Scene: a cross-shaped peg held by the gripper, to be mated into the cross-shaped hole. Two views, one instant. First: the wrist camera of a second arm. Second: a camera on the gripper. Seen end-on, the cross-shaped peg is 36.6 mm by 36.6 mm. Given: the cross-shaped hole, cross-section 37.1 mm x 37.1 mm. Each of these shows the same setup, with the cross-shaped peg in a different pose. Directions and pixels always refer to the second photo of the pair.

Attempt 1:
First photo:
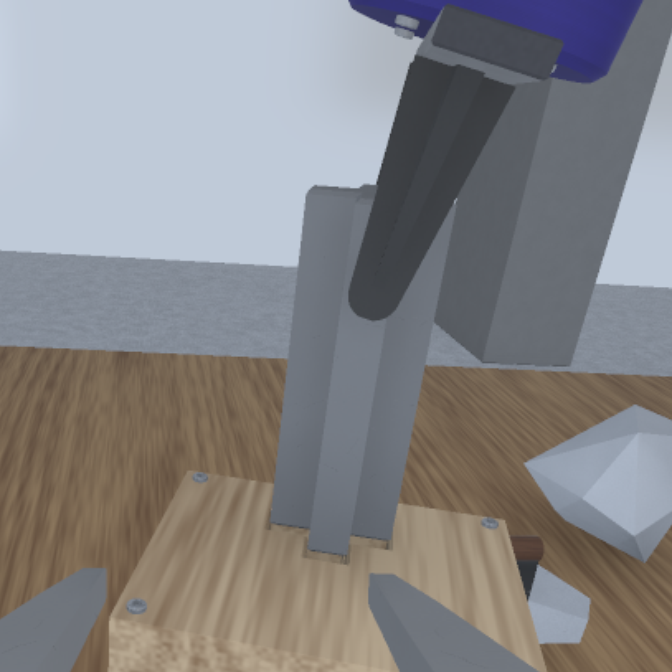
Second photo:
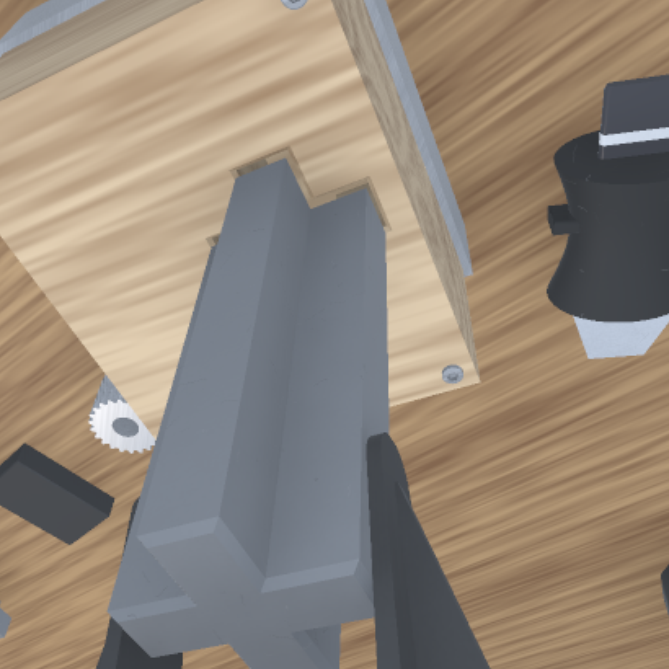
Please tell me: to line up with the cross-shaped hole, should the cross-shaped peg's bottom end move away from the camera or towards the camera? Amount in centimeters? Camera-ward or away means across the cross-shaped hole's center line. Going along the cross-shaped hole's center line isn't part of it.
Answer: 0.0 cm

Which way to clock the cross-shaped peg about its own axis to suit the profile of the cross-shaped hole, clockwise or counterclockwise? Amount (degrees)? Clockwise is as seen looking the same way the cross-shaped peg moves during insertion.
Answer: 0°

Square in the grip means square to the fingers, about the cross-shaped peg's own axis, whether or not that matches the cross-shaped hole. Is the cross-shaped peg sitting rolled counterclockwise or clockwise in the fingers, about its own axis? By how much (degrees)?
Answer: 0°

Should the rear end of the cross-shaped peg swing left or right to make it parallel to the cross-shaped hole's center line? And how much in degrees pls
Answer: 0°

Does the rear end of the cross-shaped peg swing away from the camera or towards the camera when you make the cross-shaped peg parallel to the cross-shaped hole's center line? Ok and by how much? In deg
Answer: Away, 1°

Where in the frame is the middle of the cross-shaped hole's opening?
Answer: (297, 234)

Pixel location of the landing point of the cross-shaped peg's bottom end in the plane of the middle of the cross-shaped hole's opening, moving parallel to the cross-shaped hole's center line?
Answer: (297, 234)

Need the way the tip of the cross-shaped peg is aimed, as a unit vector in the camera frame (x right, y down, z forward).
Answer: [0.10, -0.66, 0.74]

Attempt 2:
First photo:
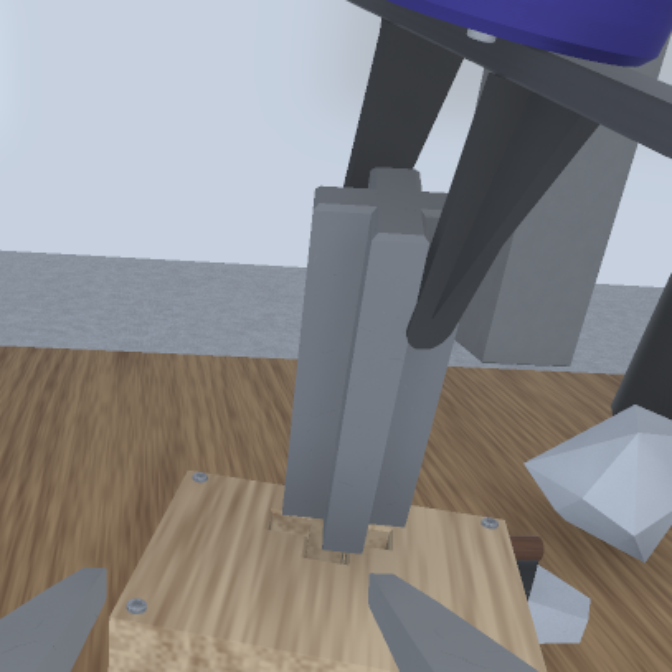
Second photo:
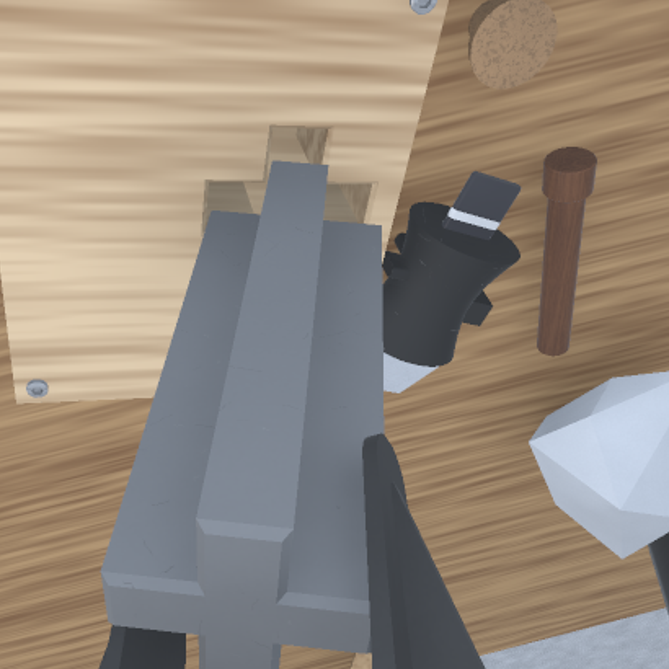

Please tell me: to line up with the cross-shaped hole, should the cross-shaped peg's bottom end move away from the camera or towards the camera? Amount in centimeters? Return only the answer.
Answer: Towards, 0.3 cm

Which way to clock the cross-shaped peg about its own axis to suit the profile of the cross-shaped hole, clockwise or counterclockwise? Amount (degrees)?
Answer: Clockwise, 4°

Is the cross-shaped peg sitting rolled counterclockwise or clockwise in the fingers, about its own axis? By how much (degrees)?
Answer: Clockwise, 28°

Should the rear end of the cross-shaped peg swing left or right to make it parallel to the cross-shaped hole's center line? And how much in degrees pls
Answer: Right, 15°

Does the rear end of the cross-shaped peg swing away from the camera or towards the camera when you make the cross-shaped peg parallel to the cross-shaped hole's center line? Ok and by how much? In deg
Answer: Away, 8°

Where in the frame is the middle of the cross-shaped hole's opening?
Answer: (289, 209)

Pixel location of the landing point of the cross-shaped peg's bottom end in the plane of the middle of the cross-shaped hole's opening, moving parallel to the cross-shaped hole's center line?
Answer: (288, 221)

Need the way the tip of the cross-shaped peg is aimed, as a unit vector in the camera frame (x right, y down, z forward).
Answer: [0.10, -0.66, 0.74]
